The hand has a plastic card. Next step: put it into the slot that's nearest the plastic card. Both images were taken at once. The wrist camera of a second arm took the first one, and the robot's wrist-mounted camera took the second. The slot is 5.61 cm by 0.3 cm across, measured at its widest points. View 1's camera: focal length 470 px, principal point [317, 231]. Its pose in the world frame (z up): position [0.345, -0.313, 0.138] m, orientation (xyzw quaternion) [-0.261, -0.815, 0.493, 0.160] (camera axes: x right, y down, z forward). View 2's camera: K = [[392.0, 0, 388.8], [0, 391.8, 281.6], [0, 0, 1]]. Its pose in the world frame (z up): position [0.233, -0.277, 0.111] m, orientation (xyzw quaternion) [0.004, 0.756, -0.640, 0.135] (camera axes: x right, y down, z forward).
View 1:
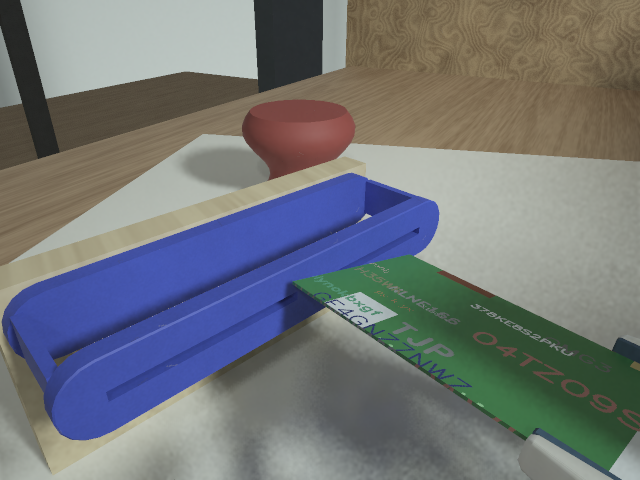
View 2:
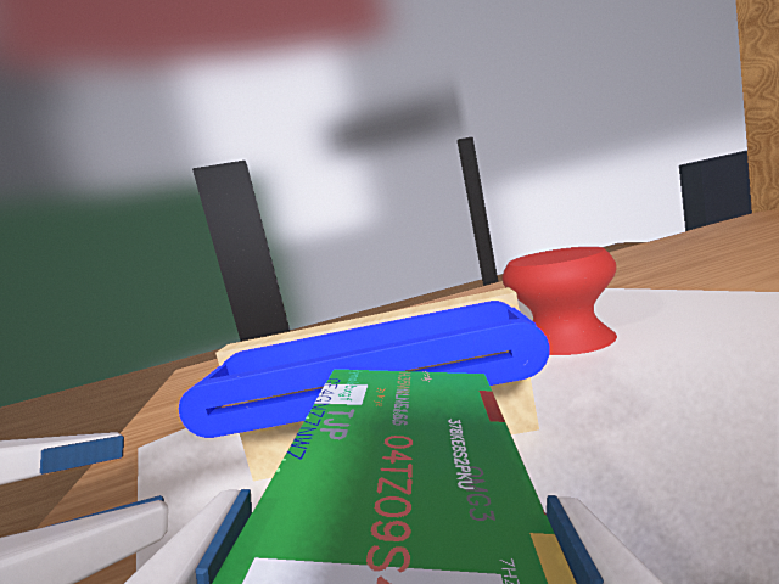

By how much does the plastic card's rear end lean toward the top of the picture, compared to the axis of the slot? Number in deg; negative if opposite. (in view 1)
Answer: -1
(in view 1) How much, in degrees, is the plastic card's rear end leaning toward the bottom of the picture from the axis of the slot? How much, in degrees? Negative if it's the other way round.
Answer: 1
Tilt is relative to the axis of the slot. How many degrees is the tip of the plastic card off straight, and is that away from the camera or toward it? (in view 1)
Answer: 2°, away from the camera
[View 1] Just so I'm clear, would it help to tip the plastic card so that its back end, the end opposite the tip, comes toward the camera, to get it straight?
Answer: No
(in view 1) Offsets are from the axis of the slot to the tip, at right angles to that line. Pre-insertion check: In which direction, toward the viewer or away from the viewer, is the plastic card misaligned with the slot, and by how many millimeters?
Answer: Toward the viewer, 9.1 mm
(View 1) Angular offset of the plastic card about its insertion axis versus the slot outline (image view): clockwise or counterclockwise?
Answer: clockwise
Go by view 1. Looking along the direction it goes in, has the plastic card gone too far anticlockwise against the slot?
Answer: No
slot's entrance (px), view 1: [369, 256]
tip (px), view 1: [357, 267]
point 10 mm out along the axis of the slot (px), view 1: [393, 268]
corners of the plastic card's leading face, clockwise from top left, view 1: [295, 280], [406, 254], [406, 256], [295, 282]
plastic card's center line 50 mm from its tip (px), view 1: [502, 347]
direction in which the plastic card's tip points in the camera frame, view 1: [-0.66, -0.34, 0.67]
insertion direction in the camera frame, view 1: [-0.69, -0.34, 0.64]
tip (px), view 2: [408, 372]
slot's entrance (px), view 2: [436, 368]
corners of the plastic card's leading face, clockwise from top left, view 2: [337, 369], [480, 373], [480, 375], [337, 371]
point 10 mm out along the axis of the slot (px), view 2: [438, 379]
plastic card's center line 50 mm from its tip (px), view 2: [402, 454]
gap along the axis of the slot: 3.5 mm
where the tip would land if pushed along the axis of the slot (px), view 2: [408, 368]
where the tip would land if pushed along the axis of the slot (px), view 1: [349, 262]
